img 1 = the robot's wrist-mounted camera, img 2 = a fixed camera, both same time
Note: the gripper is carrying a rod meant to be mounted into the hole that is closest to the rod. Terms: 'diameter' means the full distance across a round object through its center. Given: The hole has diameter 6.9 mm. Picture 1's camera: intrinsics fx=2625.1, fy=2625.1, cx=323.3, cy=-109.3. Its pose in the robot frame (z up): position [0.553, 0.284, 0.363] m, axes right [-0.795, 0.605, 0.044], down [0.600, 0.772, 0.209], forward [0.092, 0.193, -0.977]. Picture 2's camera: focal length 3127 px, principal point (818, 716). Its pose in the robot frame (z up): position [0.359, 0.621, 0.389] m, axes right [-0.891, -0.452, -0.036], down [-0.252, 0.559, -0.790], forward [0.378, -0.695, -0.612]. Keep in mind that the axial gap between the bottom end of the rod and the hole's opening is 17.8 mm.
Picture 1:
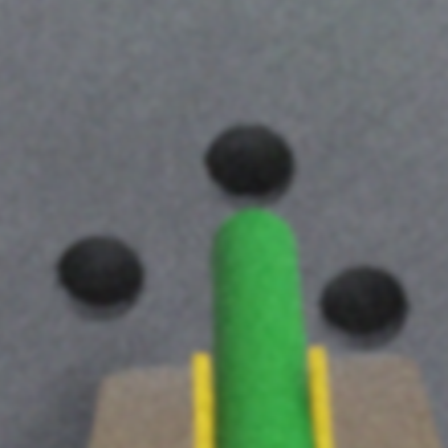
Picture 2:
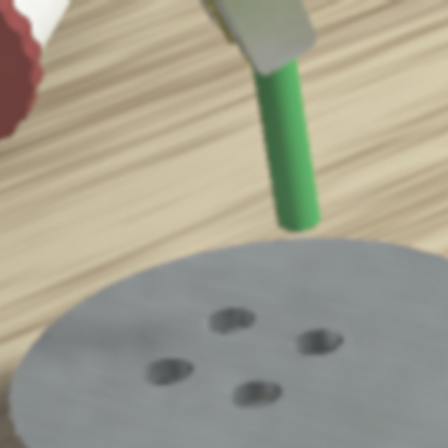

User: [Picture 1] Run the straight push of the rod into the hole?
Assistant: Yes. It's lined up and straight, so guide it straight in.
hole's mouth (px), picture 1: (248, 167)
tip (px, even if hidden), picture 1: (253, 248)
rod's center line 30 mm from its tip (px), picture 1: (262, 430)
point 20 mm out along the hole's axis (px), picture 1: (253, 260)
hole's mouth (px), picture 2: (317, 342)
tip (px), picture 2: (299, 223)
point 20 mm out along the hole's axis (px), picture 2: (296, 208)
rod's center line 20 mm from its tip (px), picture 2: (277, 82)
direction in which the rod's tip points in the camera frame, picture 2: [0.04, 0.79, 0.61]
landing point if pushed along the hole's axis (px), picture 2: (317, 342)
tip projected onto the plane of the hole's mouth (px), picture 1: (248, 166)
